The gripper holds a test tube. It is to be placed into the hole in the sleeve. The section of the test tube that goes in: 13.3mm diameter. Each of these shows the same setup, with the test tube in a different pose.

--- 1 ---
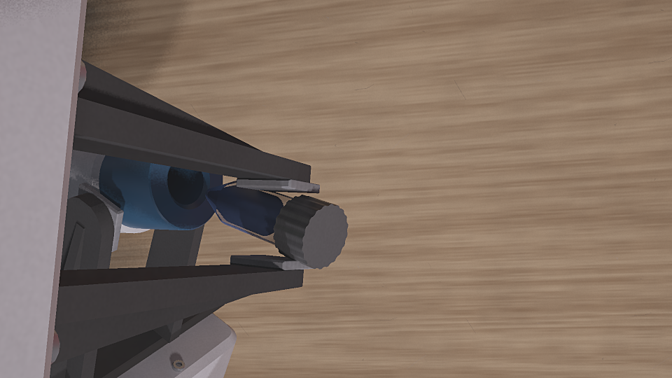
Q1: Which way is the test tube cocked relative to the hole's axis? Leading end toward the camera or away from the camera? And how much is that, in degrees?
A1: Away, 9°
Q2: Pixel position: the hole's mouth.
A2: [189, 180]
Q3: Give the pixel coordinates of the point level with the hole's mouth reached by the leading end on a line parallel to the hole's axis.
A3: [203, 193]
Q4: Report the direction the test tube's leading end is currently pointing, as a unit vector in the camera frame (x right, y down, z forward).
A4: [-0.74, -0.22, 0.63]

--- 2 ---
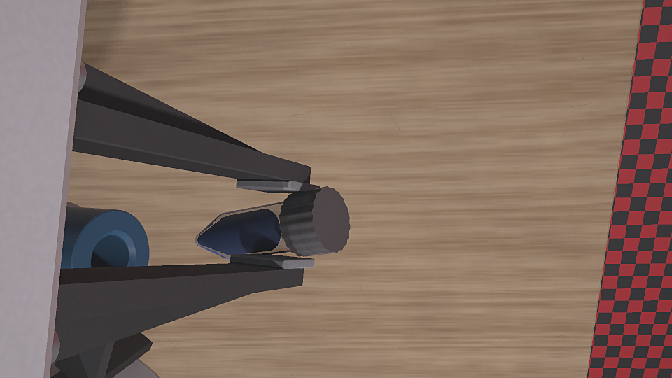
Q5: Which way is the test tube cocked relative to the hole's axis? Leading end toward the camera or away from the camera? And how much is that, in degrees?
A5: Away, 9°
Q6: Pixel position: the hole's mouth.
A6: [114, 259]
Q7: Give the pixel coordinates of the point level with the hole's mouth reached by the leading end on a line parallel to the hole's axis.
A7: [142, 235]
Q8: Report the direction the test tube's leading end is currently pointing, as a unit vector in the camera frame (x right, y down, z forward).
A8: [-0.83, 0.16, 0.54]

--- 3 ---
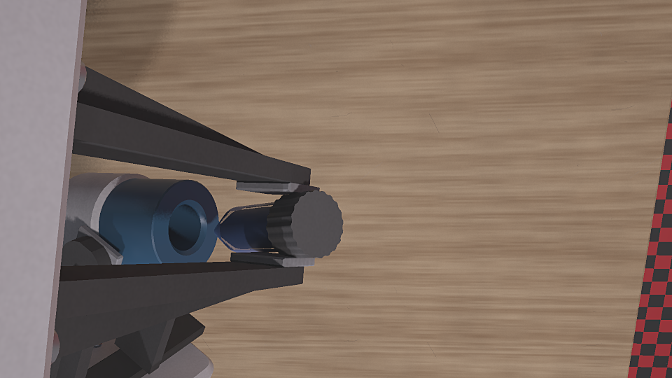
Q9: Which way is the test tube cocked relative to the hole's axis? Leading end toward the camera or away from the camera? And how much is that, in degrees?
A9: Away, 21°
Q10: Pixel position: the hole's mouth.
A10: [188, 227]
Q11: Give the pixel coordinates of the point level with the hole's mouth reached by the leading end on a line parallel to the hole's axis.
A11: [201, 229]
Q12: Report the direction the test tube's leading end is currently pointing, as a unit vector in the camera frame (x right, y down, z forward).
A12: [-0.66, 0.09, 0.74]

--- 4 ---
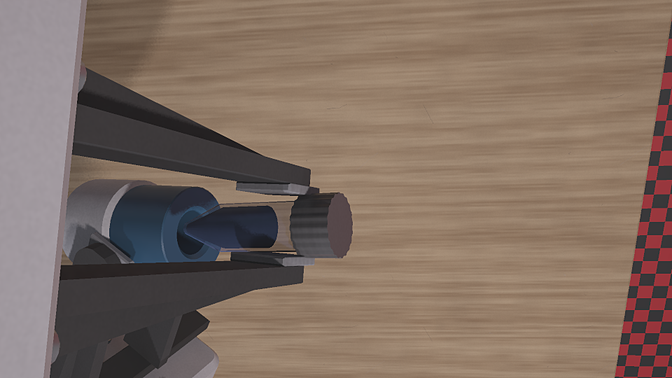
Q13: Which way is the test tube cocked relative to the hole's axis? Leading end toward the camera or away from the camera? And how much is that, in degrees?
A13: Toward, 4°
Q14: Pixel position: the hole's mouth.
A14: [195, 232]
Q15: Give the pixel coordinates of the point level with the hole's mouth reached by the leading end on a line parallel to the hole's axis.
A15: [161, 226]
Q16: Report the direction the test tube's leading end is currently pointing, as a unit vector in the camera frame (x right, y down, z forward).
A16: [-0.92, 0.04, 0.39]

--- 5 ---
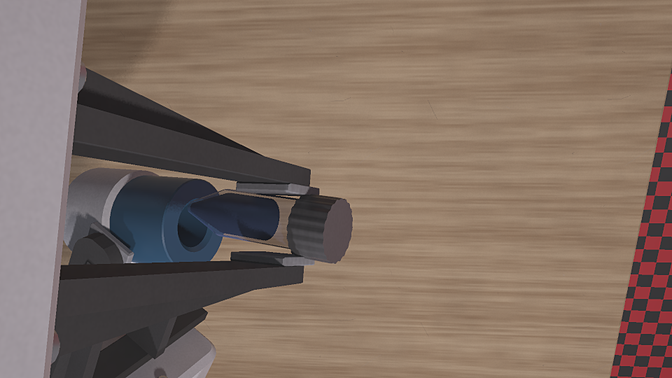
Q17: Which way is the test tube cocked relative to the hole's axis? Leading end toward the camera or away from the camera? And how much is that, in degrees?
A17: Toward, 1°
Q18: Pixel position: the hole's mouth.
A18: [196, 225]
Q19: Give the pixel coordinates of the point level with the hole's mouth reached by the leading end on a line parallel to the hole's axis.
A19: [170, 205]
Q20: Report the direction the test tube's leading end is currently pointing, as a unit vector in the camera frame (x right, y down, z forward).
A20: [-0.89, -0.11, 0.44]

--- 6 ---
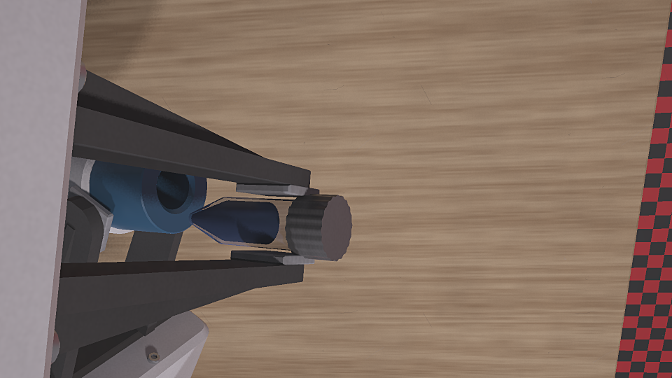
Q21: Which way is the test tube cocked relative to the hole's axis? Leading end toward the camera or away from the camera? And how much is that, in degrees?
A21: 0°
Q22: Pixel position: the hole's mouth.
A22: [176, 187]
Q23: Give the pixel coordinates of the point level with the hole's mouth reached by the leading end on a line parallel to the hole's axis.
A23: [158, 215]
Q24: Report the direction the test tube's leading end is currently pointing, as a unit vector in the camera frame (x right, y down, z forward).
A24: [-0.88, -0.03, 0.47]

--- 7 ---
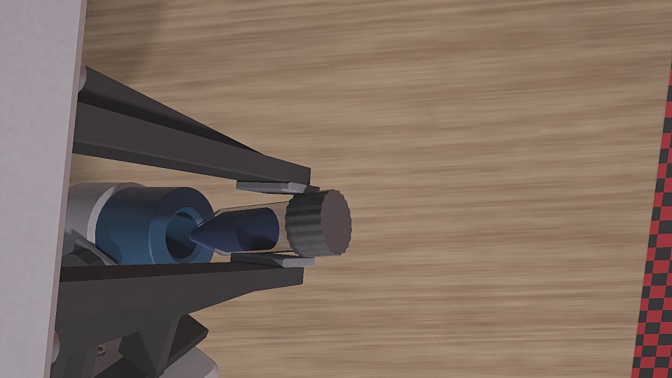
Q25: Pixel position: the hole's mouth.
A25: [186, 235]
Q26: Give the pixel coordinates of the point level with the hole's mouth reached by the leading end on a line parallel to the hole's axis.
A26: [177, 234]
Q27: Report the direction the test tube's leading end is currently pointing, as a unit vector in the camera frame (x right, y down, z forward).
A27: [-0.88, 0.11, 0.46]

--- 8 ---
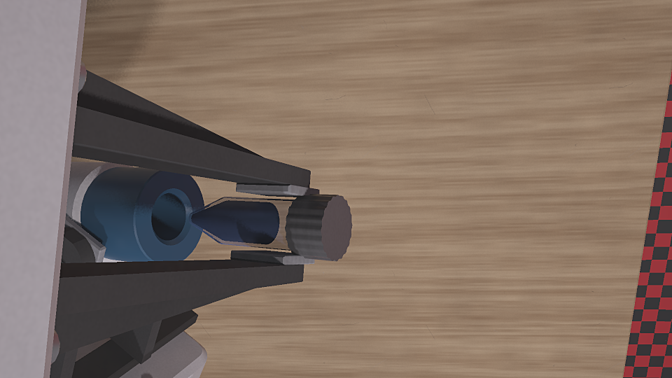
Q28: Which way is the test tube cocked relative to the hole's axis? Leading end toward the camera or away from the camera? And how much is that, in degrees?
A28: 0°
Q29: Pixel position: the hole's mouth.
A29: [172, 216]
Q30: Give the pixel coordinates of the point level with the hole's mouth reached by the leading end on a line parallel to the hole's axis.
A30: [172, 216]
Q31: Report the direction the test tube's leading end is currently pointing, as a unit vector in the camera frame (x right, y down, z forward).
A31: [-0.88, -0.03, 0.47]
